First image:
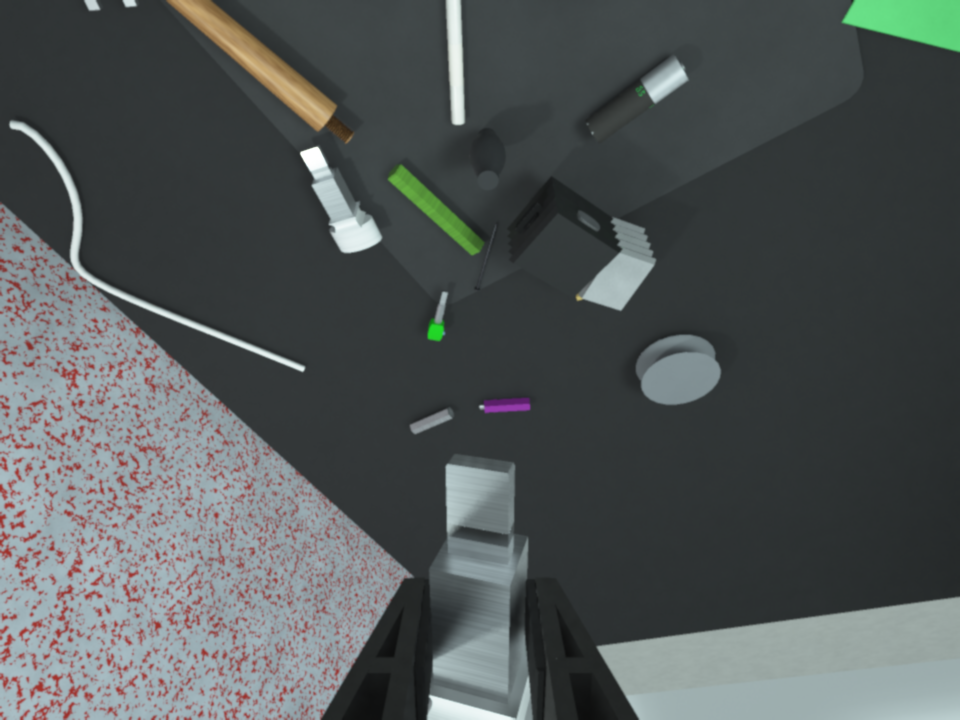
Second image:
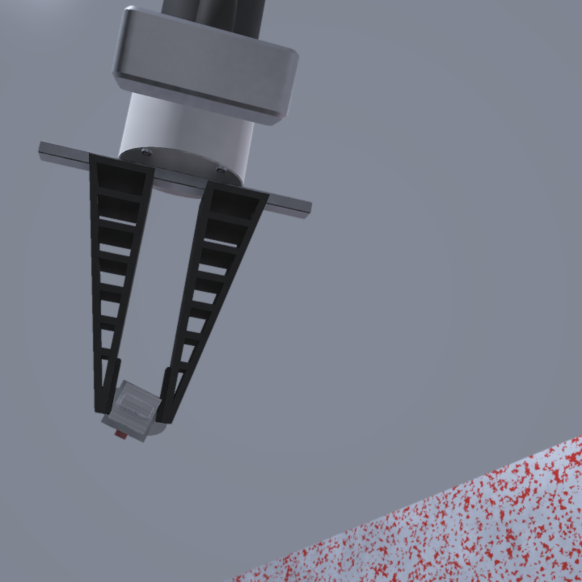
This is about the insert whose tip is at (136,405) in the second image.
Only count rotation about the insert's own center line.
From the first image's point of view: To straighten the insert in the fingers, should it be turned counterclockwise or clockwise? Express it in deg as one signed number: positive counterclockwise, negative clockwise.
17
